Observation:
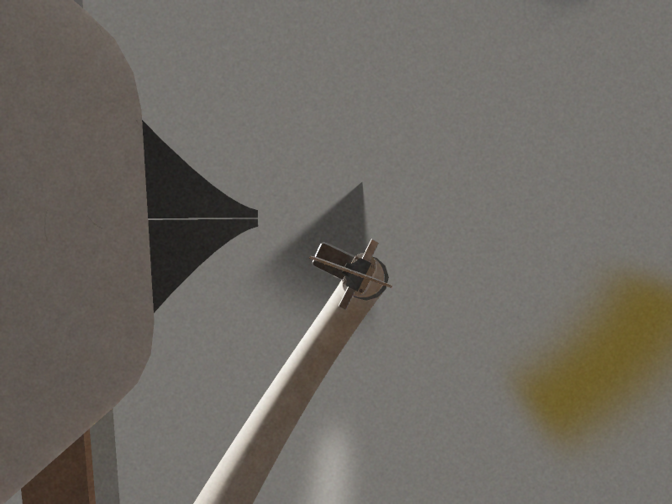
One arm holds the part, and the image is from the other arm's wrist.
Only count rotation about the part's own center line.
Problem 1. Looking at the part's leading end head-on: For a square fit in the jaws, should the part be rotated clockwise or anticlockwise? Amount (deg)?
7° clockwise

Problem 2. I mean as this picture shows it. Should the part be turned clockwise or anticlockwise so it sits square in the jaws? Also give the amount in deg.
7° clockwise
